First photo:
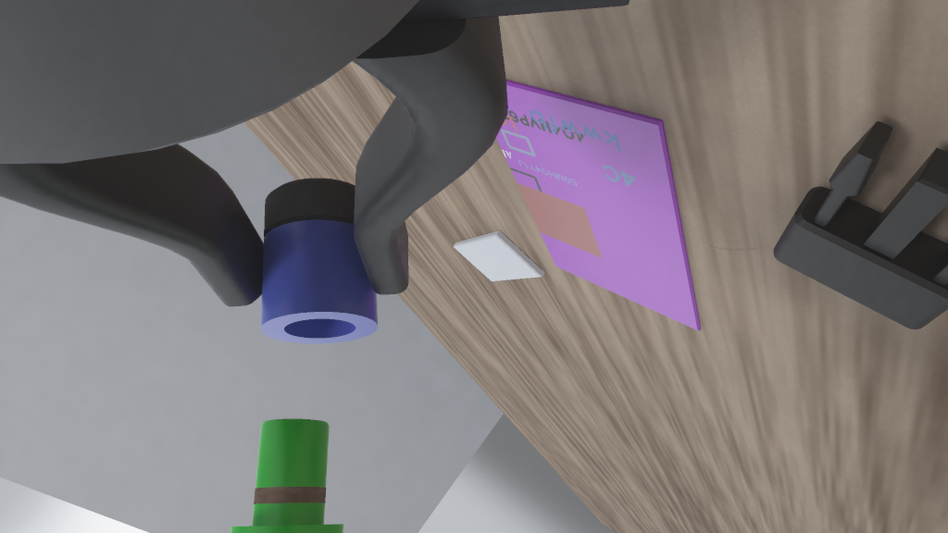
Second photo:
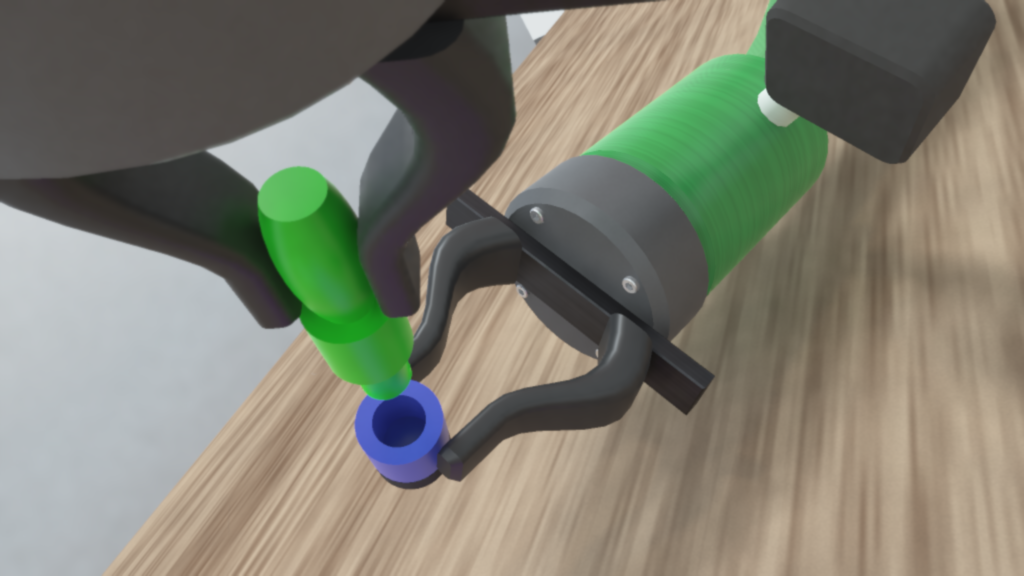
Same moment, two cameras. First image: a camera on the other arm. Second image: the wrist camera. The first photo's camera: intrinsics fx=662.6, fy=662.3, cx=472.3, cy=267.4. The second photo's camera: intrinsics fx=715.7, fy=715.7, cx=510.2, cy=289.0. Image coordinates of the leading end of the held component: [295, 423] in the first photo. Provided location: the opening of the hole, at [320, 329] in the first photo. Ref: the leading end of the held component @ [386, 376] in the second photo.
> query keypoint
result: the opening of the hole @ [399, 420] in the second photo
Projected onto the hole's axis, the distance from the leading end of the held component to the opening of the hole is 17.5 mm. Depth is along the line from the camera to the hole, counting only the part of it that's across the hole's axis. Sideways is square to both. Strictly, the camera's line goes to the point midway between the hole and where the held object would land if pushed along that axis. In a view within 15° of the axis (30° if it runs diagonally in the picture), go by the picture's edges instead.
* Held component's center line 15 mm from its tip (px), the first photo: [289, 514]
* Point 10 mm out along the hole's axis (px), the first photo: [320, 381]
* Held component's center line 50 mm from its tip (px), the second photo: [323, 253]
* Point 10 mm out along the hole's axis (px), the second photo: [392, 407]
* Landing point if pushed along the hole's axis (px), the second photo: [398, 402]
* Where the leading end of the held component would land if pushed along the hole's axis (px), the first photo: [297, 326]

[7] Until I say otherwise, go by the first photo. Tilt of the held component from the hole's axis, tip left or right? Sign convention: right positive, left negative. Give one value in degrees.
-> 3

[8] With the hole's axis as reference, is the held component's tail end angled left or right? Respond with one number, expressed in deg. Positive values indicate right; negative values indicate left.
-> -3

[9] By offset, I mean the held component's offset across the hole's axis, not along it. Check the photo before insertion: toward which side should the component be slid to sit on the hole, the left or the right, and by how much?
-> The right, 4.2 mm

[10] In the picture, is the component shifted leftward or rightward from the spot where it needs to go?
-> It's shifted leftward.

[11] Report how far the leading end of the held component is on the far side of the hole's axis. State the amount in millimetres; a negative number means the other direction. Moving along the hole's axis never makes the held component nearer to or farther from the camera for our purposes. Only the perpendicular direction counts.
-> -1.9

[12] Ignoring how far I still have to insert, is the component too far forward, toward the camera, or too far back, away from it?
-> It's too far forward.

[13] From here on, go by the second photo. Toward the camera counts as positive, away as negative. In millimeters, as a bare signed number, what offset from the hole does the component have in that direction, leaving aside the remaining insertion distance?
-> -4.3
